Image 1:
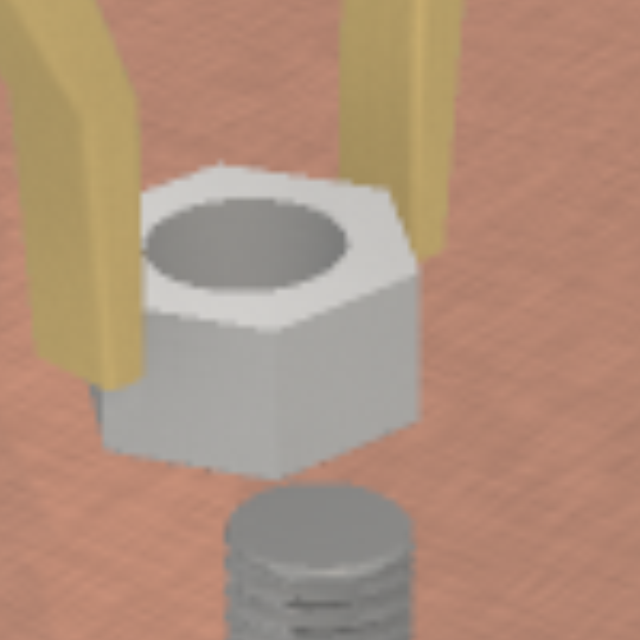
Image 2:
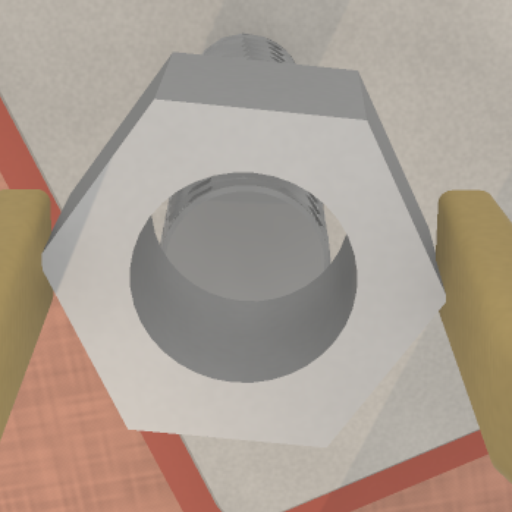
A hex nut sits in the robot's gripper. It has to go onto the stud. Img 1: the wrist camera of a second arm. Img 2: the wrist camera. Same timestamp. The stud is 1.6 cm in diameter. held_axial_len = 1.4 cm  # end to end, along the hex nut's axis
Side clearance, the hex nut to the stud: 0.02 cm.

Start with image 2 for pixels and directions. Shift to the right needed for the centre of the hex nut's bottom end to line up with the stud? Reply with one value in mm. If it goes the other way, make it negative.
0
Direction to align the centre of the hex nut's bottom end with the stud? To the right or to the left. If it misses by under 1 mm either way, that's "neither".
neither
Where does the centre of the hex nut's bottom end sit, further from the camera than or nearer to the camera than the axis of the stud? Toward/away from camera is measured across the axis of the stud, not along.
Nearer
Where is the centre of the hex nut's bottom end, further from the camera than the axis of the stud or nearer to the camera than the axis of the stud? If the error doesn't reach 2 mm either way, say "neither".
Nearer
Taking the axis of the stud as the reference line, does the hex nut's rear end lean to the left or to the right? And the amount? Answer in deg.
Left, 2.2°
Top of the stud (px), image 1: (319, 524)
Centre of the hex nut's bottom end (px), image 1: (249, 393)
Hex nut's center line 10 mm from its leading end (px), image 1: (246, 284)
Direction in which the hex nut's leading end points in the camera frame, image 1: [0.02, 0.83, 0.55]
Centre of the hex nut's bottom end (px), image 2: (250, 210)
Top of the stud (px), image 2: (244, 266)
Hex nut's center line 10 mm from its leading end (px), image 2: (245, 259)
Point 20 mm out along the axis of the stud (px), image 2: (244, 374)
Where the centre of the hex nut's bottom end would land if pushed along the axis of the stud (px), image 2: (250, 175)
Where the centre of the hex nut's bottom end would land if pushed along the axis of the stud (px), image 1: (249, 485)
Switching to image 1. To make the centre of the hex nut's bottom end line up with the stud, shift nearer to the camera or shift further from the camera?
Nearer
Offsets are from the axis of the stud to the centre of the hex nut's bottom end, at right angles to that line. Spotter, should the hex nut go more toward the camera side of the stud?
Yes
